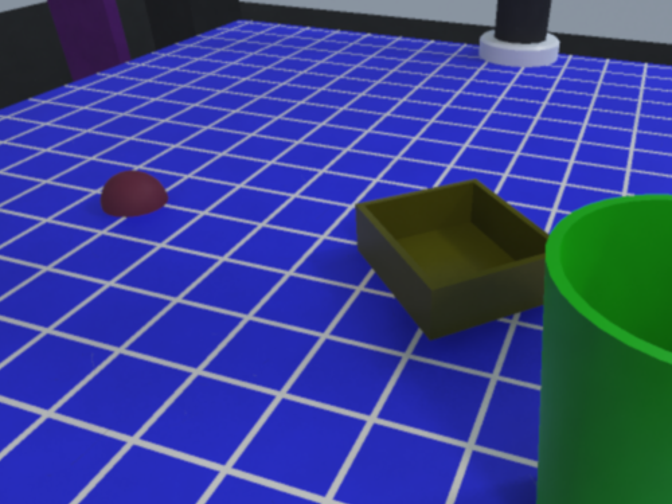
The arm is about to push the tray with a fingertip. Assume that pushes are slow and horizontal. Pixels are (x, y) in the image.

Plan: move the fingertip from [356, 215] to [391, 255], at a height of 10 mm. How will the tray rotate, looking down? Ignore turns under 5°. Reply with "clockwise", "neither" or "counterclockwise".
counterclockwise
